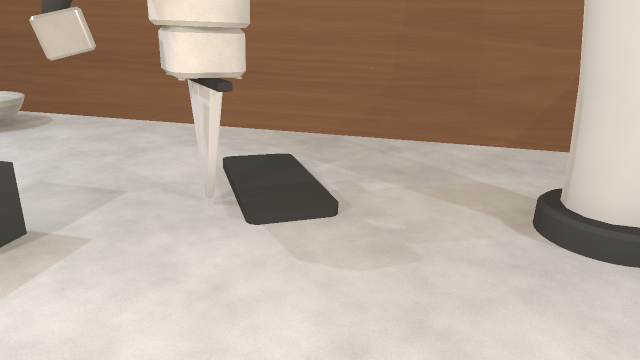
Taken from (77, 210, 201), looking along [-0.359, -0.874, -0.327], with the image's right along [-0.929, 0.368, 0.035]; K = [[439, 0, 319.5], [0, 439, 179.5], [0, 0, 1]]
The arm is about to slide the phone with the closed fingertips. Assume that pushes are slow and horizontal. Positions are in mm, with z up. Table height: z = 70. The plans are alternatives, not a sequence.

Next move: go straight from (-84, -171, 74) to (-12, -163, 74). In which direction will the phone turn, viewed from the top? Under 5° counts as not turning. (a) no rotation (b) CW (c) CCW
c

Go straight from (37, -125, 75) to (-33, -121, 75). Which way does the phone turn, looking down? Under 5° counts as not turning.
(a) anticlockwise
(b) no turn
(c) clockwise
a

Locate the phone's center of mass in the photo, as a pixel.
(273, 182)

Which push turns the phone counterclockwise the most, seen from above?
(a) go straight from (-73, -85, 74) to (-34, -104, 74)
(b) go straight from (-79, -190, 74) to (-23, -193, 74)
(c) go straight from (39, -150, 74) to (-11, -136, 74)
(b)

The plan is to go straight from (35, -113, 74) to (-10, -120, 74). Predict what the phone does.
It slides, and turns counterclockwise by about 10° (seen from above).
